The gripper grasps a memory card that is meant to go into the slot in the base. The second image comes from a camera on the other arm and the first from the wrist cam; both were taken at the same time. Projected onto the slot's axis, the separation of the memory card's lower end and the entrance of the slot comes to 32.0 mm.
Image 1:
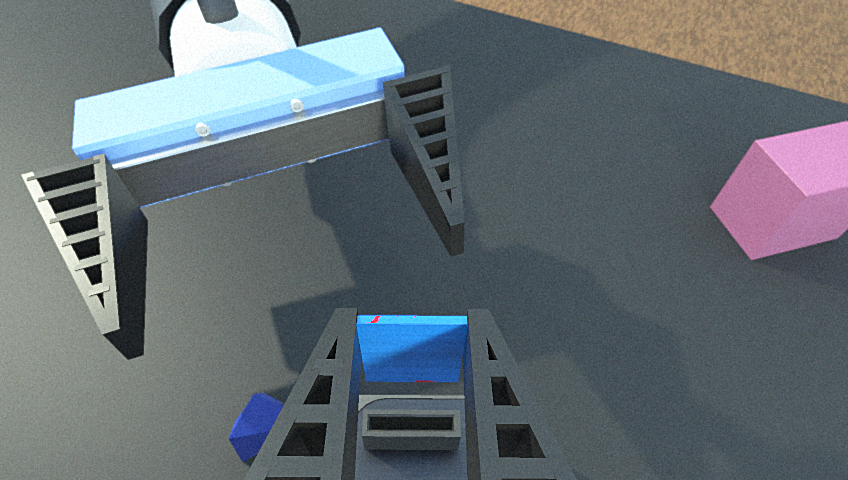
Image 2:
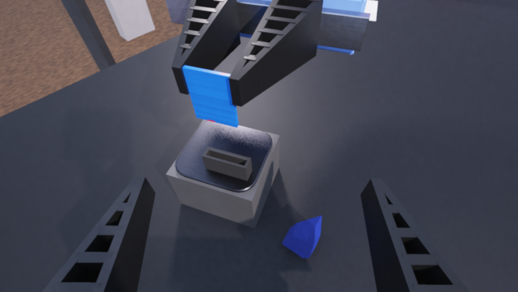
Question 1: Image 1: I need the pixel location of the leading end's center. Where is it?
[412, 378]
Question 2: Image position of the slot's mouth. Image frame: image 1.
[411, 422]
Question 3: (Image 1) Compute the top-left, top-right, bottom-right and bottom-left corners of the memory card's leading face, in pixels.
[366, 374], [457, 374], [457, 382], [366, 381]
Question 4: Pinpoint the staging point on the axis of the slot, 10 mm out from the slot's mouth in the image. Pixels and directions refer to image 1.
[411, 411]
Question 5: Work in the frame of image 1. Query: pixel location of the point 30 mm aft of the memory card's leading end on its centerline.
[412, 323]
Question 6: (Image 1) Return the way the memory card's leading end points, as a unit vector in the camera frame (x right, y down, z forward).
[0.00, 0.59, 0.81]
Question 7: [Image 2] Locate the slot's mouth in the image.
[225, 156]
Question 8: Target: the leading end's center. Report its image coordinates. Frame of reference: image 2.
[217, 121]
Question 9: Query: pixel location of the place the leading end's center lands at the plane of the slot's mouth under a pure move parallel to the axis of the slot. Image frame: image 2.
[225, 158]
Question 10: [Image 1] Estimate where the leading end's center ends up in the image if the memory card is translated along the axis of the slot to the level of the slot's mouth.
[411, 419]
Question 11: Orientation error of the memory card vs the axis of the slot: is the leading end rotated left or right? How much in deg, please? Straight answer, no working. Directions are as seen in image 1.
right, 0.1 deg
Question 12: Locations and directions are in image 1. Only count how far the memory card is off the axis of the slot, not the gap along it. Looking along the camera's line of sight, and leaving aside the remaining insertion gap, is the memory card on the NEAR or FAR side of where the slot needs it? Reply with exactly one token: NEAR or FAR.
FAR
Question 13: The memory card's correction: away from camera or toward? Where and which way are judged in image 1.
Toward the camera.
